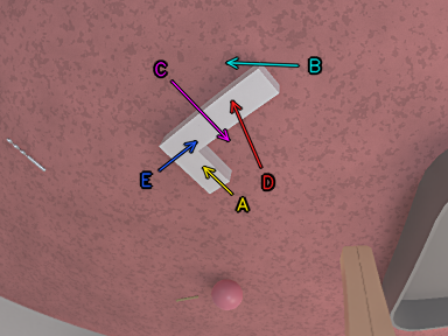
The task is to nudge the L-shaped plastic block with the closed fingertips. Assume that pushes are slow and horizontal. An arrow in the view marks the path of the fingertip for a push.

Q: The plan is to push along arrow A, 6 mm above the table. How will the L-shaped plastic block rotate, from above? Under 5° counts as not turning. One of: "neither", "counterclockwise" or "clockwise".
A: clockwise
